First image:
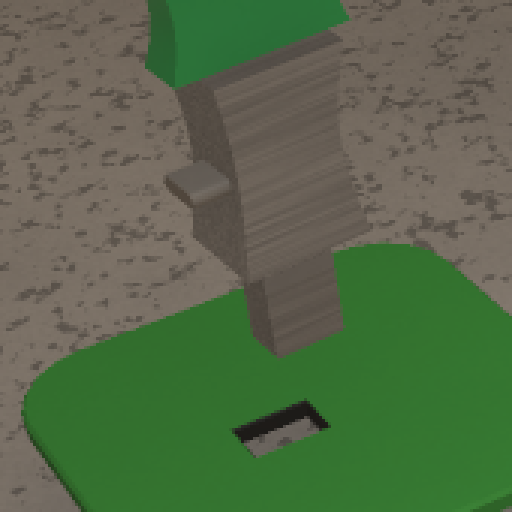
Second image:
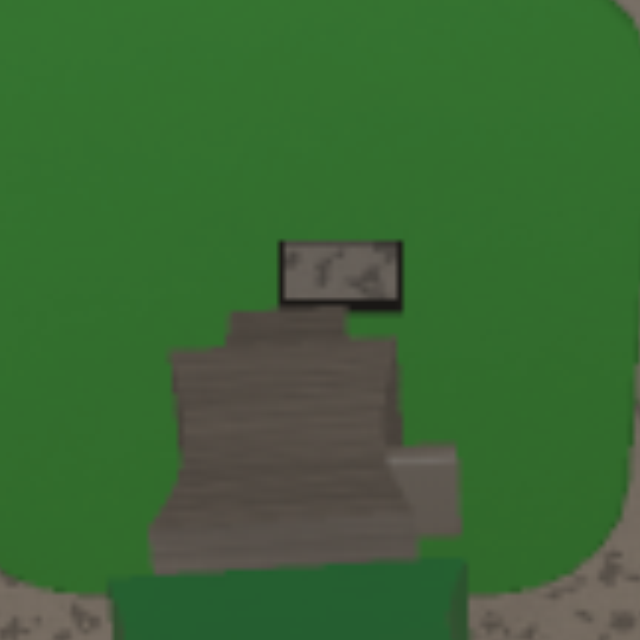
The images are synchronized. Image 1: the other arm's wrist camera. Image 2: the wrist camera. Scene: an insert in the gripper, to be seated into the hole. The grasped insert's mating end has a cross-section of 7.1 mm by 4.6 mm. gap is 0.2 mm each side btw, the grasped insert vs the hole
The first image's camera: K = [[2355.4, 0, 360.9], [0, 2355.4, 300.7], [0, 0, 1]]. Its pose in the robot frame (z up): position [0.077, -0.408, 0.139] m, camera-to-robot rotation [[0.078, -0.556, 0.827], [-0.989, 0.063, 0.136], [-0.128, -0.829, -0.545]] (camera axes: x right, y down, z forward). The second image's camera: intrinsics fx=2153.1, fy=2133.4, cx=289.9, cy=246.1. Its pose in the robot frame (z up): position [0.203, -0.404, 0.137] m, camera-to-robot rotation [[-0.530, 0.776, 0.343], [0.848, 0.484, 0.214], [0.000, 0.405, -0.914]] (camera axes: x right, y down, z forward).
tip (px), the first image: (298, 334)
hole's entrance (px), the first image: (281, 427)
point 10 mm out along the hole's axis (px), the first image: (264, 339)
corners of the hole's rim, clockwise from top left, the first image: (233, 429), (305, 400), (328, 425), (256, 455)
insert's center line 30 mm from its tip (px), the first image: (248, 42)
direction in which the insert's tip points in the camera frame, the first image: [0.13, 0.83, 0.54]
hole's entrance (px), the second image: (341, 278)
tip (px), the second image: (289, 340)
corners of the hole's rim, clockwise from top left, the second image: (283, 243), (400, 243), (398, 312), (283, 312)
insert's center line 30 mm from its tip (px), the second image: (289, 616)
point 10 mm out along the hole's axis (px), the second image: (344, 347)
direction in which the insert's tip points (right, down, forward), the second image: [0.00, -0.40, 0.91]
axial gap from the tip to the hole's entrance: 9.1 mm
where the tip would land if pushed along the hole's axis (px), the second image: (289, 278)
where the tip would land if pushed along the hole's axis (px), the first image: (312, 414)
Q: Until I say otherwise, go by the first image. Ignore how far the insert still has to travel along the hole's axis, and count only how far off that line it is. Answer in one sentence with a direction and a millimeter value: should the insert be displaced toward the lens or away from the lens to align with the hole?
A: It should be displaced 1.2 mm toward the lens.
